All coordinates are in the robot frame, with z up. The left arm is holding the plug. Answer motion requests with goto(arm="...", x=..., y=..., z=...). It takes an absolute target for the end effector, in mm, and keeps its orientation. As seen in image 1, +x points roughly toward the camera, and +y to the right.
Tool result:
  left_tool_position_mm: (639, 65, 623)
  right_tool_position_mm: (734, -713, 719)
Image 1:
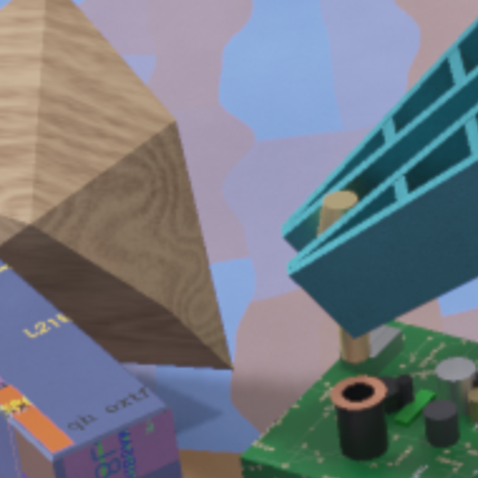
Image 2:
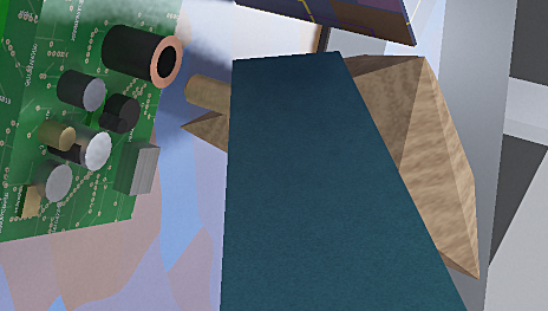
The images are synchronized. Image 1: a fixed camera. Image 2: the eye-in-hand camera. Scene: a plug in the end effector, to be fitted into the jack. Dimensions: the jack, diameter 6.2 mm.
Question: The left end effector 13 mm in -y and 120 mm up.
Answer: goto(arm="left", x=639, y=52, z=743)
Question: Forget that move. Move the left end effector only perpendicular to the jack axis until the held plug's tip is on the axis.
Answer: goto(arm="left", x=643, y=65, z=623)
